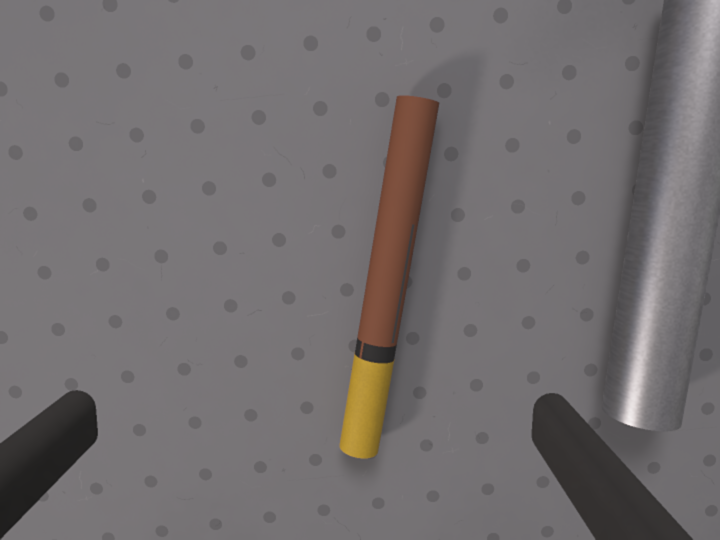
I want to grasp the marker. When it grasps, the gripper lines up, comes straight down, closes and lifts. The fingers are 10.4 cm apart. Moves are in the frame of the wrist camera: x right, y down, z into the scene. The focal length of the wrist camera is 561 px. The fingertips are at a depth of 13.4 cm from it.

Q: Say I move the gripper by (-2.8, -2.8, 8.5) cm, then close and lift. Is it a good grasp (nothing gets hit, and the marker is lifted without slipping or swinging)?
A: No.

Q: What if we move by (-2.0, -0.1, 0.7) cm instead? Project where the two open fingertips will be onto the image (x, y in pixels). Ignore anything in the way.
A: (31, 406) and (444, 409)

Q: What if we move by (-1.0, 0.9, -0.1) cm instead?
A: (51, 458) and (489, 460)
